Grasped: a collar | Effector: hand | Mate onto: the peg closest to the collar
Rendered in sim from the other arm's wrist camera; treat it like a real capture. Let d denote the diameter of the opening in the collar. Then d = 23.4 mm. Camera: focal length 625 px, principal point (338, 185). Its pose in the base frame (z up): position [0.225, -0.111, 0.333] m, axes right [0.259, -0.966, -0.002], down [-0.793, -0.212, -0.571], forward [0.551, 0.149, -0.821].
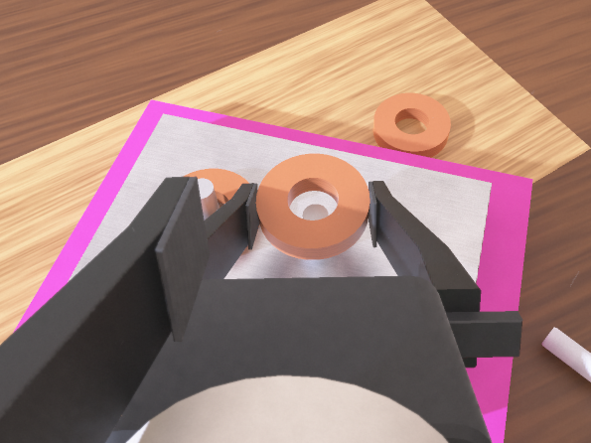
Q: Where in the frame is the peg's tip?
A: (315, 214)
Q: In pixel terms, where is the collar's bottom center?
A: (313, 211)
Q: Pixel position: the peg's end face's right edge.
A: (328, 213)
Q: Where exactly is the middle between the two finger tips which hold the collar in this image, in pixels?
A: (313, 202)
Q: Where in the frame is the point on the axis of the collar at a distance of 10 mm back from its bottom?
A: (313, 199)
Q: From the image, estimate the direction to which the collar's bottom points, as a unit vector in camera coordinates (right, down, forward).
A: [0.00, 0.57, 0.82]
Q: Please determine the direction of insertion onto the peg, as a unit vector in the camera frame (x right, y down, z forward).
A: [0.00, 0.57, 0.82]
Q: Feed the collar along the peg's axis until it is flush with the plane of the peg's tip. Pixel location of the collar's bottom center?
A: (313, 213)
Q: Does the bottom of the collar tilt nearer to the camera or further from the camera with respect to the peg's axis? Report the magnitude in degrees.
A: 0°
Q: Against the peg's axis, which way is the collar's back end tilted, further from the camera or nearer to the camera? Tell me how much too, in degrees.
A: 0°
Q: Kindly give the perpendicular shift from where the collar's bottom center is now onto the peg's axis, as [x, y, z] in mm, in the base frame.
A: [-0.3, -0.8, 0.0]
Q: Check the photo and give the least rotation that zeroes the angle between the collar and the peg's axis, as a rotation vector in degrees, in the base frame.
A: [0, 0, 0]
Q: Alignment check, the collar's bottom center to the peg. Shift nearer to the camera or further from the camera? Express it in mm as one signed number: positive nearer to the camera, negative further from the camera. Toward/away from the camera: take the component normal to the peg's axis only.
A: 1
